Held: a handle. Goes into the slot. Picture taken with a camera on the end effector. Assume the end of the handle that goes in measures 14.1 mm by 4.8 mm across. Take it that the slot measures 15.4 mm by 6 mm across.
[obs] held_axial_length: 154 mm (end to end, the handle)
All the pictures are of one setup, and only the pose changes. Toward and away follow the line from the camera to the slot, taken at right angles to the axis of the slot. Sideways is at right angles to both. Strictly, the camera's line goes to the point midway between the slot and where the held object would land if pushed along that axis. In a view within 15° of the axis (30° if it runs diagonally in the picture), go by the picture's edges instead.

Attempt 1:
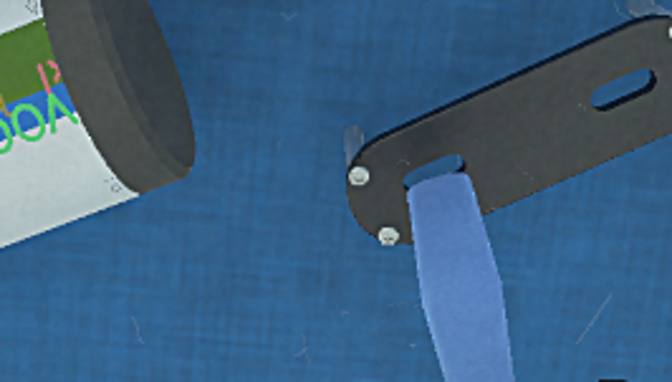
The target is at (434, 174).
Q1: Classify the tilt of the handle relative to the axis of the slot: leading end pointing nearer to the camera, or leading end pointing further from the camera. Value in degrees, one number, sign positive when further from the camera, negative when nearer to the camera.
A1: 0

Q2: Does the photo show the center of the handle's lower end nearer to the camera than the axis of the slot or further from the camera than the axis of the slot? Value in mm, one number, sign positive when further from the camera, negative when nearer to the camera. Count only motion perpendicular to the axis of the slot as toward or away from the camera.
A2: -1.9
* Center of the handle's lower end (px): (437, 183)
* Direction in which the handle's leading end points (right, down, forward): [0.07, -0.31, 0.95]

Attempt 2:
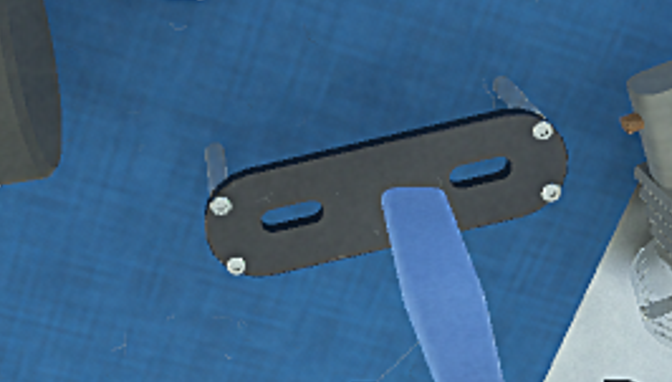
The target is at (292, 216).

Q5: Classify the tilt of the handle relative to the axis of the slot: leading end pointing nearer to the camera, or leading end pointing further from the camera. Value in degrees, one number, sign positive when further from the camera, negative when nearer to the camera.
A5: 6

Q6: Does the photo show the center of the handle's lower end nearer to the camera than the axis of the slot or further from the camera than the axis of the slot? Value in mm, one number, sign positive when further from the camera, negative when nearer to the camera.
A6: -3.7
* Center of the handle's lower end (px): (411, 193)
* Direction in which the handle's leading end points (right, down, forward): [0.02, -0.29, 0.96]
